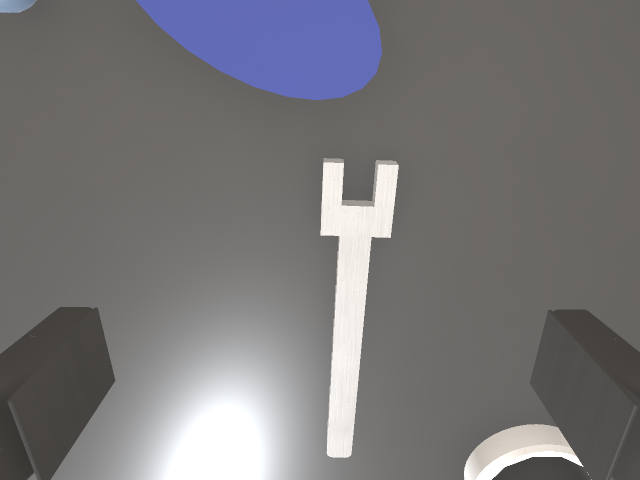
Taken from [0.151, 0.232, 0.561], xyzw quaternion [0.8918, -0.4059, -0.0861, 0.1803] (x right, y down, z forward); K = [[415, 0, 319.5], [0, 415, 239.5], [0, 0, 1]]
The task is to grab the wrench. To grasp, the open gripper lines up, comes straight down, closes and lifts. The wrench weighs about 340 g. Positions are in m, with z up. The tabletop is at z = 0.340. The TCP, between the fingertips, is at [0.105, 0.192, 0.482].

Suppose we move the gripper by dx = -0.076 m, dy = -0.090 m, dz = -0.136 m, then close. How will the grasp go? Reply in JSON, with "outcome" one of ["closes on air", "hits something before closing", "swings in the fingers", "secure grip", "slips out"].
{"outcome": "secure grip"}
